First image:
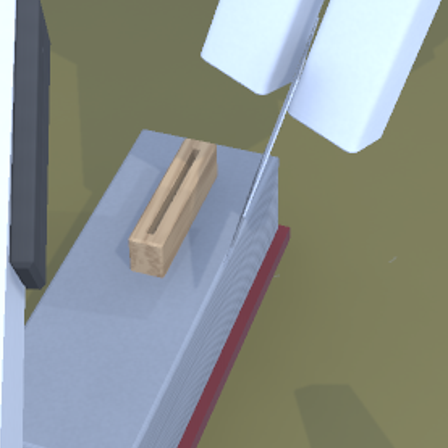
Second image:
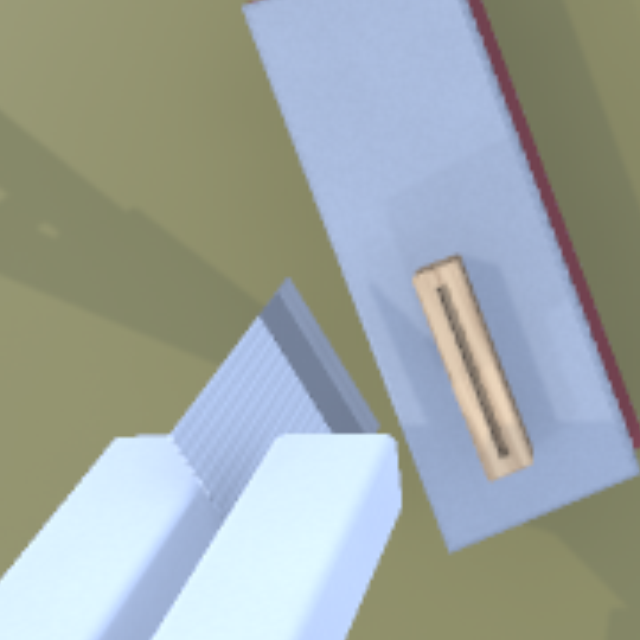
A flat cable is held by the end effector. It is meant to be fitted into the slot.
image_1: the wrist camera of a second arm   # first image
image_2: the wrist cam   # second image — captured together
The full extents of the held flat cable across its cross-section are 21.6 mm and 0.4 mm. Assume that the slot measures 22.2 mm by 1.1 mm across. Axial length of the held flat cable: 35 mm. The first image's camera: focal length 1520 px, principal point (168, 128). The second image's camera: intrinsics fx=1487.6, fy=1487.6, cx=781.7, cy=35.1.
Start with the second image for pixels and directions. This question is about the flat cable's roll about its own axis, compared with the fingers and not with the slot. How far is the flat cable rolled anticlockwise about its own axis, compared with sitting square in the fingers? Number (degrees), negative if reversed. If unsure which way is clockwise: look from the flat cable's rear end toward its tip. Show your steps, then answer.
Across its tip, its midline runs from (289, 281) to (376, 423)
Square in the fingers, that would run from (325, 273) to (342, 430)
So it's rolled about 24° anticlockwise
Answer: 24

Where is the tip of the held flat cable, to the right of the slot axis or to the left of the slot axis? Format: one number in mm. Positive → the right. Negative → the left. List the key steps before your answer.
Tip at (333, 353), slot at (473, 372)
Gap along the axis ≈ 2.6 mm
Pushed straight in, it lands at (336, 349)
Its miss has a component of 136.8 px to the left
Scale that way ≈ 8.48 px/mm
Offset = 136.8 / 8.48 = 16.1 mm
Answer: -16.1

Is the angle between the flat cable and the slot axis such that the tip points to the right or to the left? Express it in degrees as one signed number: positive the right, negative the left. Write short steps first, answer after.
Tip at (333, 353)
10 mm back along its center line: (307, 395)
If it were straight, that would be at (322, 371)
The difference has a component of 15.8 px to the left
At about 9.27 px/mm, that's 15.8 / 9.27 = 1.7 mm
Its rear end leans asin(1.7 / 10) = 10° that way, so its tip points to the right
Answer: 10

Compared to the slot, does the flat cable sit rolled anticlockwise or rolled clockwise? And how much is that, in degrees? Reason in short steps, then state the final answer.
Across its tip, its midline runs from (289, 281) to (376, 423)
Matched to the slot, that would run from (298, 277) to (367, 426)
So it's rolled about 6° anticlockwise
Answer: Anticlockwise, 6°

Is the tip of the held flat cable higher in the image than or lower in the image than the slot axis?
Higher

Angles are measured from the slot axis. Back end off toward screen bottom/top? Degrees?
Toward screen bottom, 17°

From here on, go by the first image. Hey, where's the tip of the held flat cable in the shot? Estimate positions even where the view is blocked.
(236, 229)

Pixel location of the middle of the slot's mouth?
(173, 188)

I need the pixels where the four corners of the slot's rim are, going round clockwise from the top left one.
(193, 147), (199, 148), (153, 233), (146, 231)

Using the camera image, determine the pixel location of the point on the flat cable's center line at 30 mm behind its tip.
(298, 74)

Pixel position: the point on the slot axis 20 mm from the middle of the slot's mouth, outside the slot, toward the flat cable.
(169, 94)

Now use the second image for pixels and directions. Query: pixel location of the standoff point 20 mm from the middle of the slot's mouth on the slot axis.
(467, 411)

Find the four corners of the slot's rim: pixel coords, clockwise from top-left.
(436, 289), (445, 286), (509, 454), (500, 458)

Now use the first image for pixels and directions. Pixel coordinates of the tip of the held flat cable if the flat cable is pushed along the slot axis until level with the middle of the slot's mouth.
(236, 241)
